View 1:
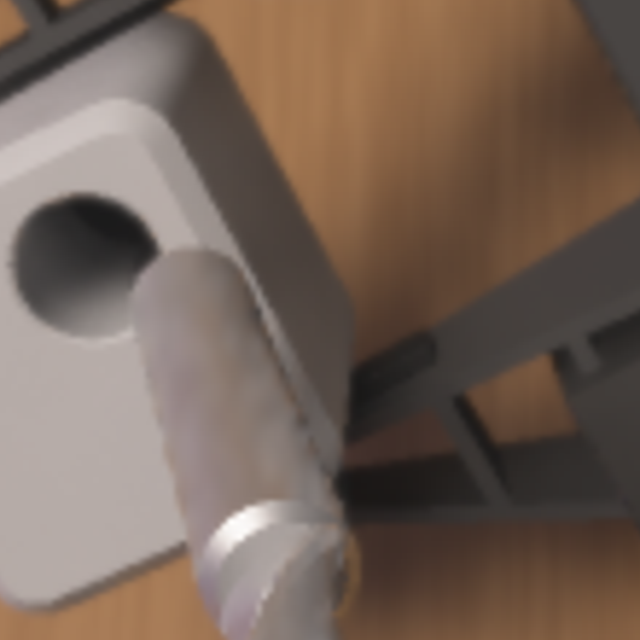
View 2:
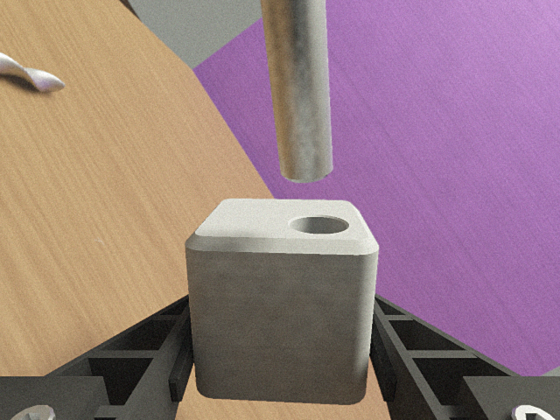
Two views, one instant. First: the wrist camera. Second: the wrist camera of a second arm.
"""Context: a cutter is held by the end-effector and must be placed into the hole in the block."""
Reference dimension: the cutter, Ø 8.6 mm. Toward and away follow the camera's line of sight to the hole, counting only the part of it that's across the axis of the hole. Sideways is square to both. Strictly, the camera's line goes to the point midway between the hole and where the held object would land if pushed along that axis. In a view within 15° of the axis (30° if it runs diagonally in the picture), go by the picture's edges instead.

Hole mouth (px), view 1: (88, 269)
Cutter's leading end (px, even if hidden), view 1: (190, 300)
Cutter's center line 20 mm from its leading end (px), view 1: (225, 406)
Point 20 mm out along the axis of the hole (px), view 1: (43, 362)
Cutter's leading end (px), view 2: (306, 174)
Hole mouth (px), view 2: (318, 223)
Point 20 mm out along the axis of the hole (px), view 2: (321, 119)
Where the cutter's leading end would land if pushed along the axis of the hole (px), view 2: (305, 239)
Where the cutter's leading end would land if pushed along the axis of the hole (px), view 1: (206, 251)
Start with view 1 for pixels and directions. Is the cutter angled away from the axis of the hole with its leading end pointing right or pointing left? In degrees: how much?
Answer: 11° left
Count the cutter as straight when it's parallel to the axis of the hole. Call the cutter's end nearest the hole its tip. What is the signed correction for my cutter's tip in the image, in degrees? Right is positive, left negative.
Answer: 11°
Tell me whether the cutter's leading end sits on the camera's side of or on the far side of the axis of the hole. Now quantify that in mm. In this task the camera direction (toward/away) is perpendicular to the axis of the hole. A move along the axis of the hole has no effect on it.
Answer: 4.9 mm to the camera's side
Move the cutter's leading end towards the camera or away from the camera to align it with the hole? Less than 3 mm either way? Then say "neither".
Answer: Away
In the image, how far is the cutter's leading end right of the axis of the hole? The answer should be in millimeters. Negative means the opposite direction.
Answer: 7.7
